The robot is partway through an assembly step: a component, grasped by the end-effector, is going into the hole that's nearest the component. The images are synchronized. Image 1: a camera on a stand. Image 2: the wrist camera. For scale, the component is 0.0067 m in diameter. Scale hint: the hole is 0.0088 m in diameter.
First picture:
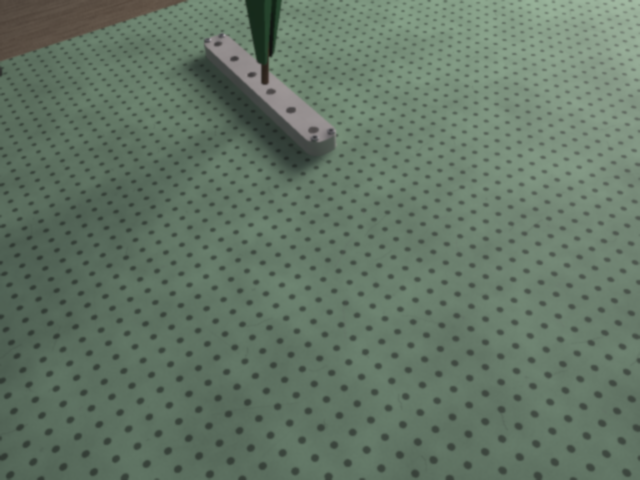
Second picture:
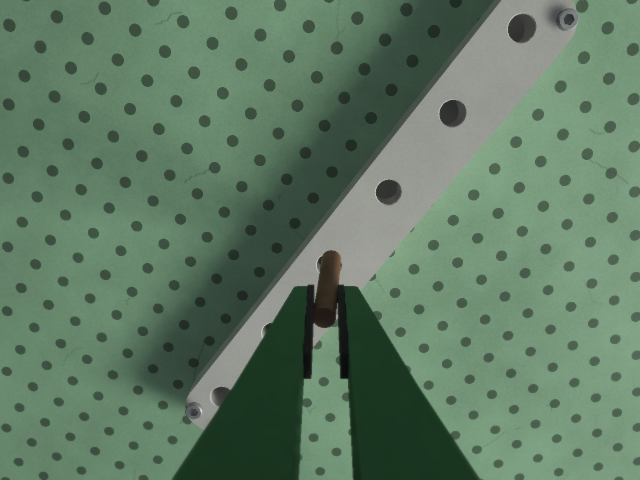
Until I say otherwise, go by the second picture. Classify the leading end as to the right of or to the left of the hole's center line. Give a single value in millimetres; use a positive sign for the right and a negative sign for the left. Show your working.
Leading end at (331, 258), hole at (328, 265)
Gap along the axis ≈ 7.5 mm
Pushed straight in, it lands at (331, 252)
Its miss has a component of 2.7 px to the right
Scale that way ≈ 2.76 px/mm
Offset = 2.7 / 2.76 = 1.0 mm
Answer: 1.0
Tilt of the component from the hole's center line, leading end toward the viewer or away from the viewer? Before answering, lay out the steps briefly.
Leading end at (331, 258)
30 mm back along its center line: (326, 301)
If it were straight, that would be at (332, 288)
The difference has a component of 13.1 px away from the viewer
At about 3.13 px/mm, that's 13.1 / 3.13 = 4.2 mm
Its back end leans asin(4.2 / 30) = 8° that way, so its leading end points toward the viewer
Answer: toward
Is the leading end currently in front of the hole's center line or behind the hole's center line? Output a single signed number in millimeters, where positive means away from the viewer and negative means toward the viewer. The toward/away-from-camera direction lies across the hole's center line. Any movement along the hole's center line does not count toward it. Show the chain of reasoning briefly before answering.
The second picture: leading end at (331, 258), hole at (328, 265)
The first picture: leading end at (264, 82), hole at (270, 91)
Let g be the gap along the axis, d the offset away from the second picture's camera, and s the offset to the right in the second picture
s ≈ 1.0 mm
In the second picture it looks -2.3 mm out along the axis: 0.31 g + 0.95 d - 0.01 s = -2.3
In the first picture it looks 7.9 mm out along the axis: 0.85 g - 0.23 d + 0.48 s = 7.9
Solving: g = 7.4 mm, d = -4.8 mm
Answer: -4.8
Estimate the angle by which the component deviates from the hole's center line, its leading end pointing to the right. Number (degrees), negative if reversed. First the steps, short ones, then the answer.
Leading end at (331, 258)
30 mm back along its center line: (326, 301)
If it were straight, that would be at (332, 288)
The difference has a component of 6.5 px to the left
At about 3.33 px/mm, that's 6.5 / 3.33 = 2.0 mm
Its back end leans asin(2.0 / 30) = 4° that way, so its leading end points to the right
Answer: 4
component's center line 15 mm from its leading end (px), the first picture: (264, 67)
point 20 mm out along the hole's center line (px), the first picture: (268, 70)
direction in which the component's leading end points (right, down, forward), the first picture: [-0.07, 0.62, 0.78]
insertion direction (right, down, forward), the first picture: [0.05, 0.70, 0.72]
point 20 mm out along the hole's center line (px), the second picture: (329, 283)
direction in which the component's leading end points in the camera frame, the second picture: [0.06, -0.41, 0.91]
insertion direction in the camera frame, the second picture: [0.00, -0.28, 0.96]
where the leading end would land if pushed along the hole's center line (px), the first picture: (265, 90)
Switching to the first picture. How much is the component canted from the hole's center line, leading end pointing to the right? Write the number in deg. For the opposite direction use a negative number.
-6
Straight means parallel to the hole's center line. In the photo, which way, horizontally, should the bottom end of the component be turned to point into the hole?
Right
